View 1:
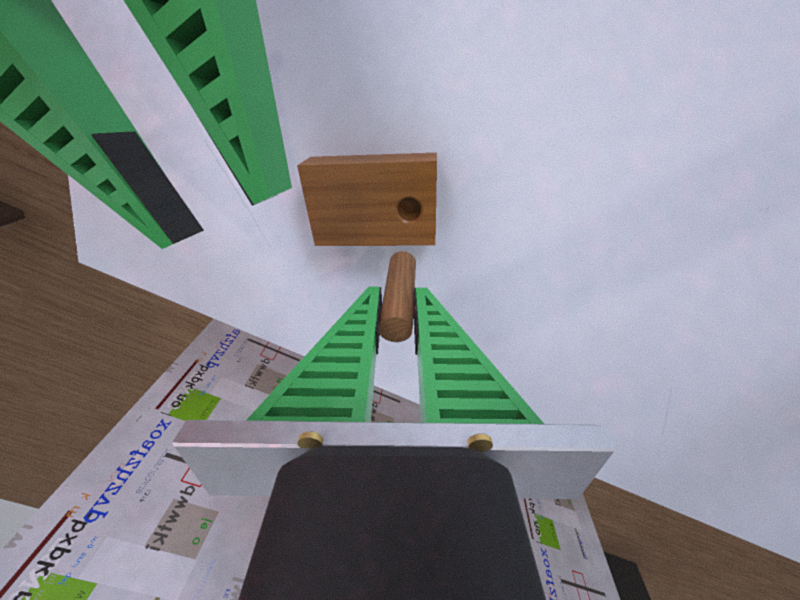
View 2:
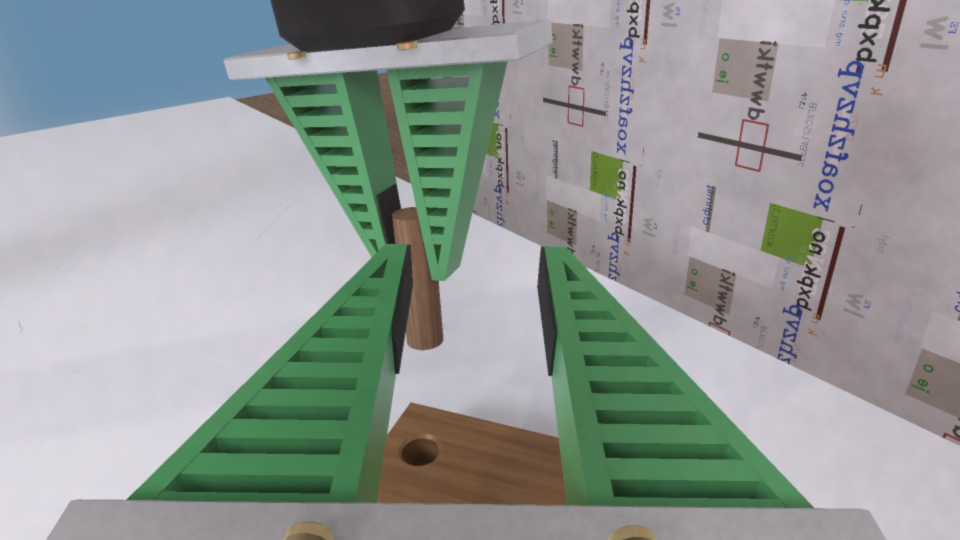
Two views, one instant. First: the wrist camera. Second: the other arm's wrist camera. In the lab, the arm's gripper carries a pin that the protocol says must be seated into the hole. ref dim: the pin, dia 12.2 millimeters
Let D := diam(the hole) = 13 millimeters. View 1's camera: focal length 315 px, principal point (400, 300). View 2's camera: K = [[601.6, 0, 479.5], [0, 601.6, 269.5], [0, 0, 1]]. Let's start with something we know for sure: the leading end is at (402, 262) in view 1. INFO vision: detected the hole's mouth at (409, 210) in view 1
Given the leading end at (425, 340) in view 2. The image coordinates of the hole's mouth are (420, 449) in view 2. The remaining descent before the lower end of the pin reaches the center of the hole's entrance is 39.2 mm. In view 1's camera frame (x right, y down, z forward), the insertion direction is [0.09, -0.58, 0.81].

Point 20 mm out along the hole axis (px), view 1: (406, 224)
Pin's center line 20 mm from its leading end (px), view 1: (399, 288)
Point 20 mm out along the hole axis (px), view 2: (414, 405)
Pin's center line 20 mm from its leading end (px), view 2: (419, 286)
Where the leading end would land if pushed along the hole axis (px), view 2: (434, 428)
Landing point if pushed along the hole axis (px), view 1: (408, 229)
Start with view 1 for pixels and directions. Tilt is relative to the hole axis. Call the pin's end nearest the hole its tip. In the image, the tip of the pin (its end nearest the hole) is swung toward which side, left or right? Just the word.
left
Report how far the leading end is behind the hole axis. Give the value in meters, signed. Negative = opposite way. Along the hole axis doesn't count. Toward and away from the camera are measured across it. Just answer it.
0.011
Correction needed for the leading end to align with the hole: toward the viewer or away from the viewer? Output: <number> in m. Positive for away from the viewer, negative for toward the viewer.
-0.011
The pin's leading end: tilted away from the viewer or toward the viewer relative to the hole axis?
Toward
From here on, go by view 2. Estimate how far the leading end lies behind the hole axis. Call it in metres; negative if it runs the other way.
0.009
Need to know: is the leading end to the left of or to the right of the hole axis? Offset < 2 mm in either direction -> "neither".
Right
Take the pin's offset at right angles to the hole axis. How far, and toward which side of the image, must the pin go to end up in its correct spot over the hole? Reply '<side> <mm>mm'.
left 6mm
